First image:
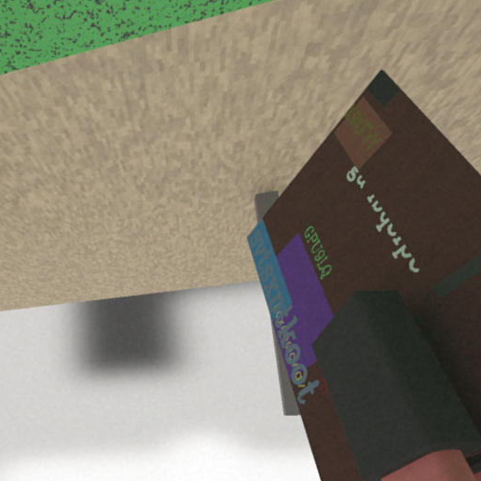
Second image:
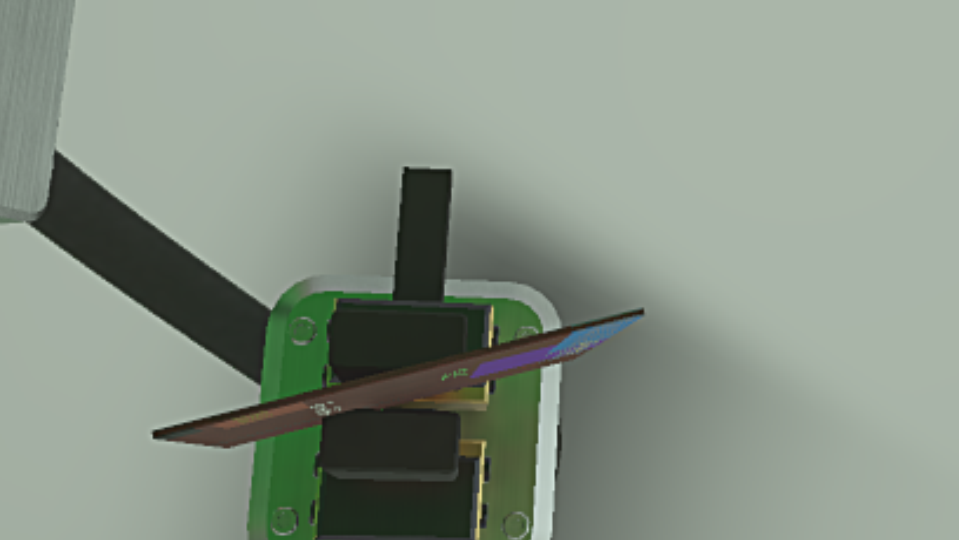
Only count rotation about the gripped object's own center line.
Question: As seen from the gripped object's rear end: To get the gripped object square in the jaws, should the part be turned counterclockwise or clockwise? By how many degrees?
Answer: counterclockwise, 17°
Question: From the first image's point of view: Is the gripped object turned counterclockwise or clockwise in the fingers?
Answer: clockwise
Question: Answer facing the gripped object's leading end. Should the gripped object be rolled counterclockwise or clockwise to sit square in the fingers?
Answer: clockwise
